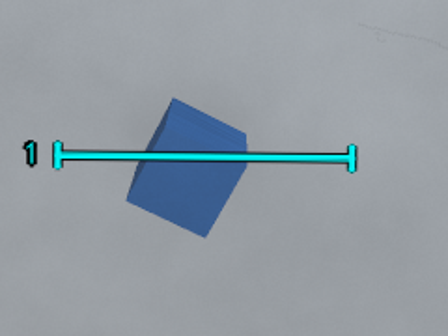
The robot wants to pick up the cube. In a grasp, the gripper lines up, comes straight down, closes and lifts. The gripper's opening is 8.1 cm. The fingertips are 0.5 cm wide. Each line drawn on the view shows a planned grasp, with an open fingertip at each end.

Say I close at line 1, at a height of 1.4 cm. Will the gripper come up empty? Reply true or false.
false
